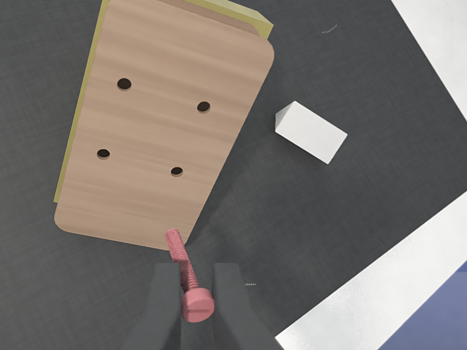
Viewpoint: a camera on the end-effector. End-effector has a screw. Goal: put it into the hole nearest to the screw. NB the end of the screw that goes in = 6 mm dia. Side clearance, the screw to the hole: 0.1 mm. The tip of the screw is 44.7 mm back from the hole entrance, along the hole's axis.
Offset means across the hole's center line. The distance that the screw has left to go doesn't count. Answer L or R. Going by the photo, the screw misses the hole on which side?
L

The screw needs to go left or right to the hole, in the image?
Right

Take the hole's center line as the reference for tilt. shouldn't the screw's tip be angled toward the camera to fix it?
yes

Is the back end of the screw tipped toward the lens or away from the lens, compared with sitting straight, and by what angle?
Toward the lens, 2°

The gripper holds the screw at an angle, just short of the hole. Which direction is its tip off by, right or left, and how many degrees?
Left, 10 degrees

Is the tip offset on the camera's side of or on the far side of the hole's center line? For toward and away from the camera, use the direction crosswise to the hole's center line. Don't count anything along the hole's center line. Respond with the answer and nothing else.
Camera's side

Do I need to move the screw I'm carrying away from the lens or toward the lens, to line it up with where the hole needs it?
I need to move it away from the lens.
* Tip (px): [171, 233]
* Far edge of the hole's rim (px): [177, 177]
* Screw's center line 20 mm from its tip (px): [184, 271]
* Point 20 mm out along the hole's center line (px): [180, 197]
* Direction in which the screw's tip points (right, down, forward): [-0.25, -0.46, 0.85]
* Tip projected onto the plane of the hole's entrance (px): [165, 169]
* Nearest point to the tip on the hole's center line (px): [186, 236]
